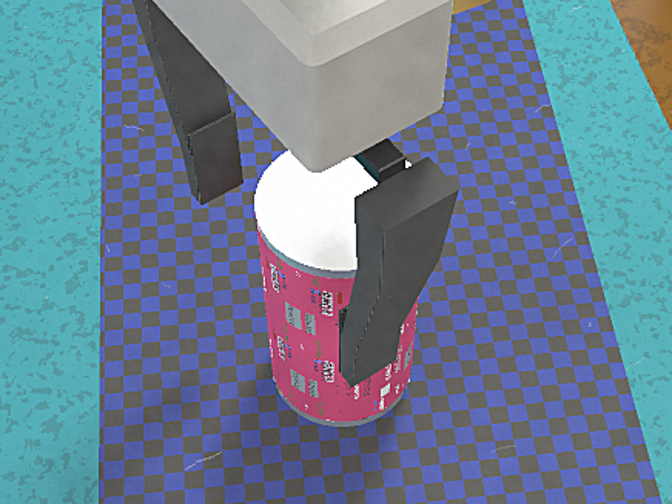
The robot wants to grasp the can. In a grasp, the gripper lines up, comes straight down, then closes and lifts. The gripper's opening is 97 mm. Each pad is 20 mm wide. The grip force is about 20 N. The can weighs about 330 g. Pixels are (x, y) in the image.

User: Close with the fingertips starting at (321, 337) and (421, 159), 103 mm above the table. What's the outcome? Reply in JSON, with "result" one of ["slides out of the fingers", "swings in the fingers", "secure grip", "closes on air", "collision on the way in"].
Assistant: {"result": "secure grip"}
